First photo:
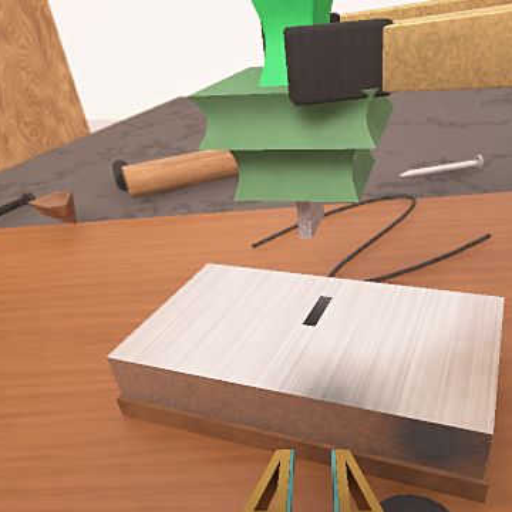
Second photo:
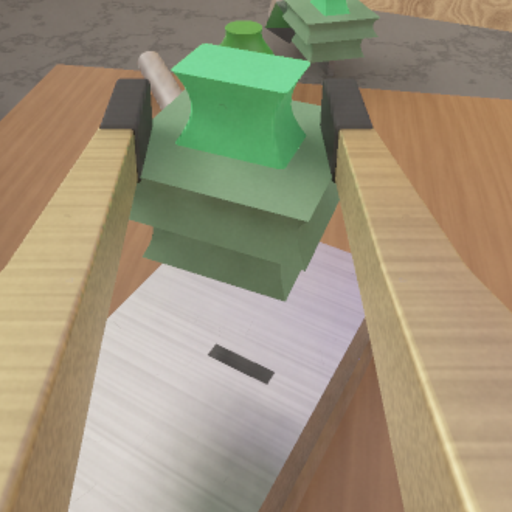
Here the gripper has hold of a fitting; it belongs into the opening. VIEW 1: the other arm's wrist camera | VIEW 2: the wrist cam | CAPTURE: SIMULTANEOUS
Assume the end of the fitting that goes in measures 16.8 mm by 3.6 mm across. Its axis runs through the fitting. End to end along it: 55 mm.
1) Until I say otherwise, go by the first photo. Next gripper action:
Roll the fitting 7 degrees clockwise, as seen from its rear end. Then guide it straight in.
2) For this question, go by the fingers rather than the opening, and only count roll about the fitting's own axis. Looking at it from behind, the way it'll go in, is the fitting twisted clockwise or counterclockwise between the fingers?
clockwise
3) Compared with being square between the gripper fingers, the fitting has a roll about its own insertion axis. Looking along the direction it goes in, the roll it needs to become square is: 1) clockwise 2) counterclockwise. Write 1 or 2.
2
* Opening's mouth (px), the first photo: [318, 310]
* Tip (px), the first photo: [312, 226]
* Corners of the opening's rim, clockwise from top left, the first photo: [320, 295], [332, 297], [315, 326], [302, 324]
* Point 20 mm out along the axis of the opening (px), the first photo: [313, 254]
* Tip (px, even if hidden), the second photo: [240, 278]
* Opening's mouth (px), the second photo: [240, 363]
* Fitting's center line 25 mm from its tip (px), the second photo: [241, 190]
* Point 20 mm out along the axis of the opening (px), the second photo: [241, 305]
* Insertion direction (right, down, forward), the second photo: [0.00, 0.89, 0.45]
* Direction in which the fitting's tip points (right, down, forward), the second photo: [0.00, 0.89, 0.45]
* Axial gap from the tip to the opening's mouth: 28.8 mm
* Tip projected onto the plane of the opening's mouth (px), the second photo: [240, 364]
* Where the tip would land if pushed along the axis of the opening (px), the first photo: [318, 310]
